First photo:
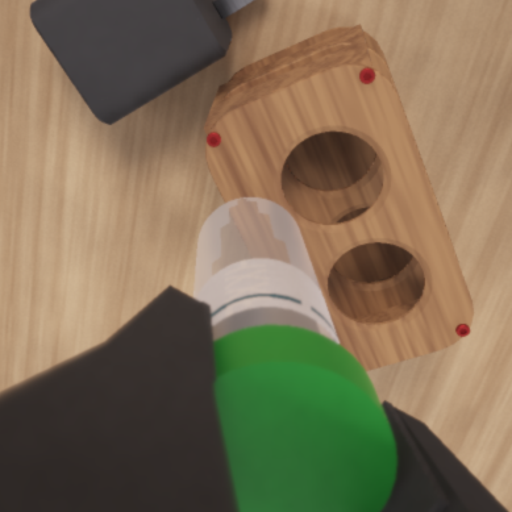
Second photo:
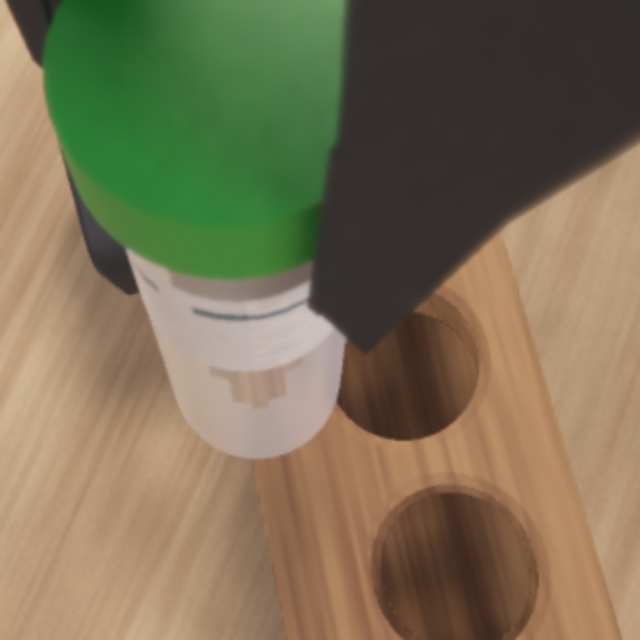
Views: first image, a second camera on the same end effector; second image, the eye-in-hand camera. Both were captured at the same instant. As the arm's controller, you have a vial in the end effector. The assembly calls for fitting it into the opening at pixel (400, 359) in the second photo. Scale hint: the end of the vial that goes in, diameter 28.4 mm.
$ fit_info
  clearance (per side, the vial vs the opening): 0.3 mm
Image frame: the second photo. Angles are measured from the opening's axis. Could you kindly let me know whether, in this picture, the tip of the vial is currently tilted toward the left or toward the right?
The tip is tilted toward the left.
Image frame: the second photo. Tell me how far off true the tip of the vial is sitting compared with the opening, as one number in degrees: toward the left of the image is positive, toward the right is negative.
8°
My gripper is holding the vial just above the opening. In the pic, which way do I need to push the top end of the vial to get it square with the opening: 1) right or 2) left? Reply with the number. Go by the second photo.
2
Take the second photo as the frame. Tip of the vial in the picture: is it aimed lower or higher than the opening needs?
lower
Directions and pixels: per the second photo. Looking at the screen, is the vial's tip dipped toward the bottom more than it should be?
Yes
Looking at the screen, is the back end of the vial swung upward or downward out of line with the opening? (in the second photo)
upward
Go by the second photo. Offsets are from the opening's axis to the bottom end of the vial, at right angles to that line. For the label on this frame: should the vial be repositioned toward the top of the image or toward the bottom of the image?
Top
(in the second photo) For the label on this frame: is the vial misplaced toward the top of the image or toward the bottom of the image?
Bottom
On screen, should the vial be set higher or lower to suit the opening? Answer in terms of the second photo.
higher
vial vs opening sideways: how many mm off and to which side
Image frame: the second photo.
24 mm, left
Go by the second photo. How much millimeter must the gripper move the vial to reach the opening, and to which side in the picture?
24 mm to the right
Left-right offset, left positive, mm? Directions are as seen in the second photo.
24 mm
